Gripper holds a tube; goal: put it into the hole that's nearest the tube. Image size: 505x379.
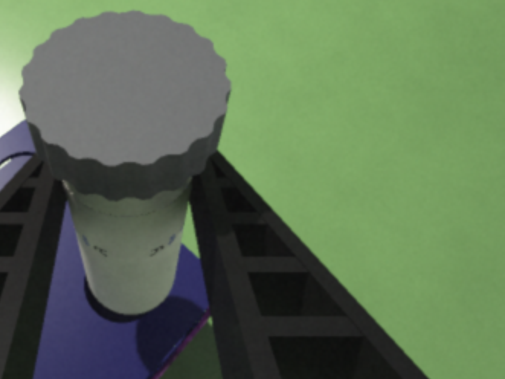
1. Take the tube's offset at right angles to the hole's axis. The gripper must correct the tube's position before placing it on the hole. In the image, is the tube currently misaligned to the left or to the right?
To the right
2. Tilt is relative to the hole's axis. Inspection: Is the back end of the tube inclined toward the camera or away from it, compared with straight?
The back end is inclined 3° away from the camera.
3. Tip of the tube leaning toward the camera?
Yes
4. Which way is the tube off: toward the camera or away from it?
Toward the camera, 3.4 mm.
